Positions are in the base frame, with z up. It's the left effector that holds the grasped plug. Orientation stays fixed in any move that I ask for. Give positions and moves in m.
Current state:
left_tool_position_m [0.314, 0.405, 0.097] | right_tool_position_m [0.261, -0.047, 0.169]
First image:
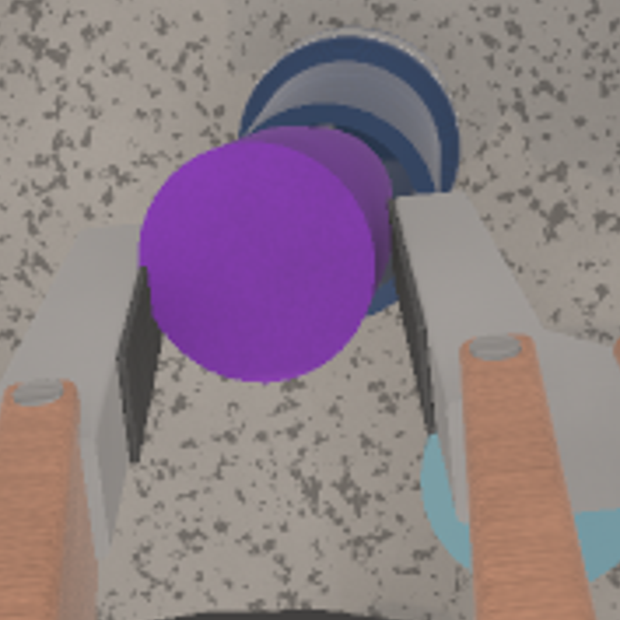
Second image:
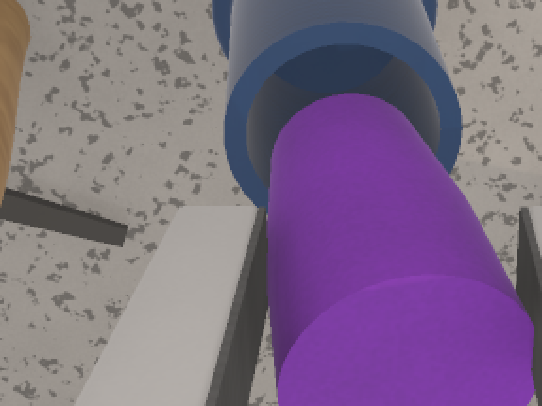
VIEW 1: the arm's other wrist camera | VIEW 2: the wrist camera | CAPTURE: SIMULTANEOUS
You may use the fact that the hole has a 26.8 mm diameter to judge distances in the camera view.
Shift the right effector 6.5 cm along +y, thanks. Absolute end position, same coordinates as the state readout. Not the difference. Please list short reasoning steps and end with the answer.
Now at [0.261, -0.047, 0.169]
Move by [0.000, 0.065, 0.000]
x: 0.261 + 0.000 = 0.261
y: -0.047 + 0.065 = 0.018
z: 0.169 + 0.000 = 0.169
Final answer: [0.261, 0.018, 0.169]
